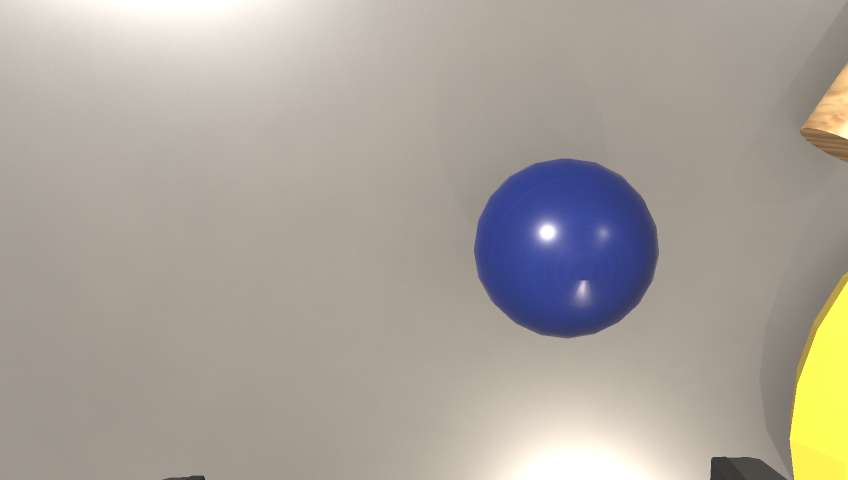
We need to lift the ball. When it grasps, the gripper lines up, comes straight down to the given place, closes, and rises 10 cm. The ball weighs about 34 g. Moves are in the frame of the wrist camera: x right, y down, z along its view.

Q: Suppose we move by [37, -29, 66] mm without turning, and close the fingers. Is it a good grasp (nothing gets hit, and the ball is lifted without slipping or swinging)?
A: Yes
